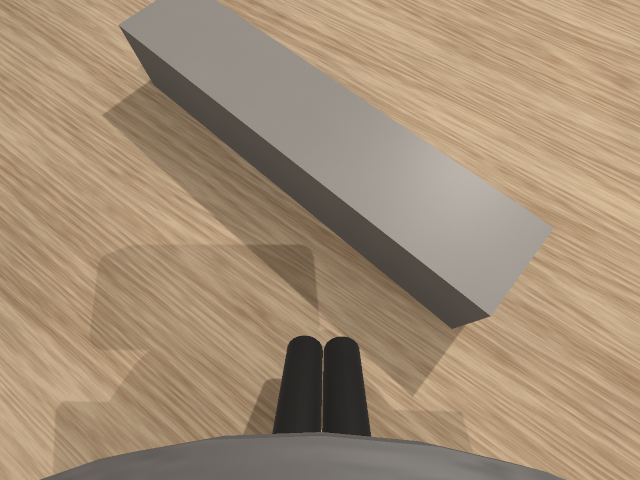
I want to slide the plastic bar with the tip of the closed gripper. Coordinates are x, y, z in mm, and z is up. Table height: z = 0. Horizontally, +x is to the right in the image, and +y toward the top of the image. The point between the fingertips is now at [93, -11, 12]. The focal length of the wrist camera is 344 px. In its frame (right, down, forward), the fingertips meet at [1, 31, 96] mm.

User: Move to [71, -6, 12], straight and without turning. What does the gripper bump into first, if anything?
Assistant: Nothing

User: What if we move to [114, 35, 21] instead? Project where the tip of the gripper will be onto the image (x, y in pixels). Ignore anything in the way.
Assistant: [393, 189]
